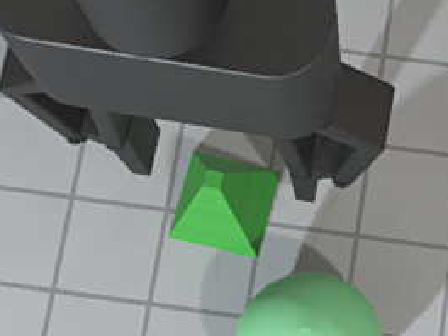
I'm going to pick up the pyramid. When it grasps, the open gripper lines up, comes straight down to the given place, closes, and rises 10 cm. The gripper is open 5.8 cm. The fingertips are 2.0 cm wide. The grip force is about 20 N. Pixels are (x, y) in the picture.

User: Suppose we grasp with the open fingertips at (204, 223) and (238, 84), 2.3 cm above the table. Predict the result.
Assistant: It's held firmly, and lifts cleanly.
